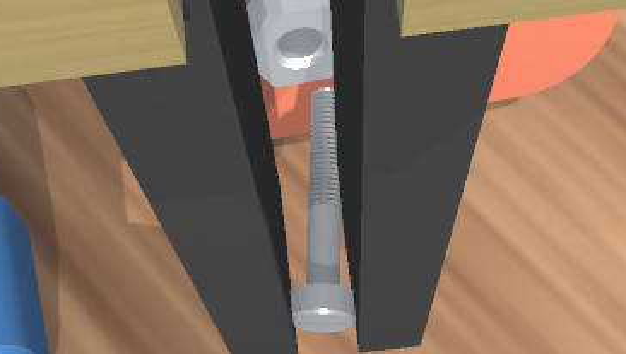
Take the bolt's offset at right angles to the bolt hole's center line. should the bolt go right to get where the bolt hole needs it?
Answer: no
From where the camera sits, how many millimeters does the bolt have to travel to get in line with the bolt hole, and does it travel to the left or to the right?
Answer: 2.0 mm, to the left
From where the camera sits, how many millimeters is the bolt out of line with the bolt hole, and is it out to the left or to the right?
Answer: 2.0 mm, to the right
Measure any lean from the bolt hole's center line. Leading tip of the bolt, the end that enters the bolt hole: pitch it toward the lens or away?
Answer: Away
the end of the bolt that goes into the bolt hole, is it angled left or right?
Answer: right
